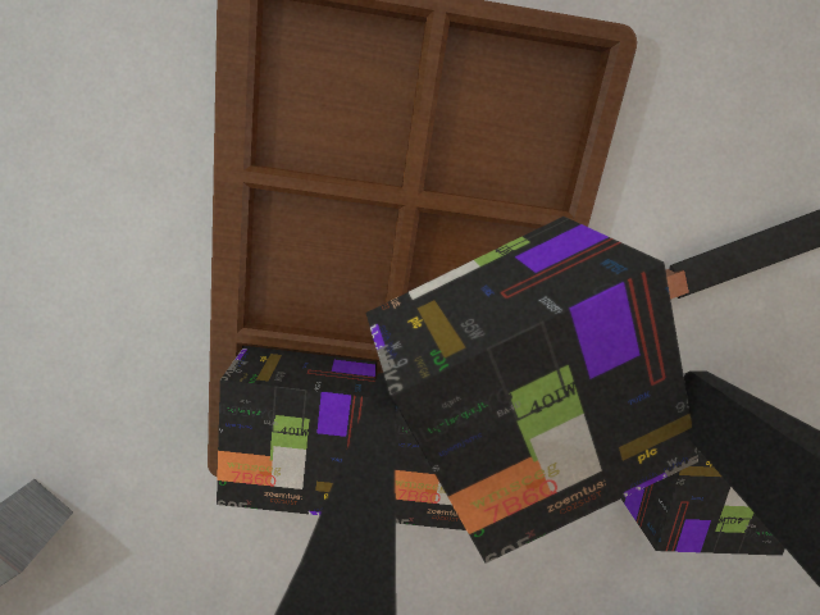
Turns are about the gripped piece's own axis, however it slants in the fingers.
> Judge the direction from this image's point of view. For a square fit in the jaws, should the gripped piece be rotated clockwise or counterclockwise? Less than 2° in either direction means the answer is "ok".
Clockwise

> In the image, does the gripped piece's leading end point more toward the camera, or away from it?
Away

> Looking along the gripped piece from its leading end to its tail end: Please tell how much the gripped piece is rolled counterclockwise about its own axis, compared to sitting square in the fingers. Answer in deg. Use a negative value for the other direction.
-24

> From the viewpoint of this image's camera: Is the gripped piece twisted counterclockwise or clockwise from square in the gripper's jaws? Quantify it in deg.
Counterclockwise, 24°

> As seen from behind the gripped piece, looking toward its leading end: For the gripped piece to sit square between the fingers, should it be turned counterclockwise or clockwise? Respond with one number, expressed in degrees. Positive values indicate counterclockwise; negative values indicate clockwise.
-24
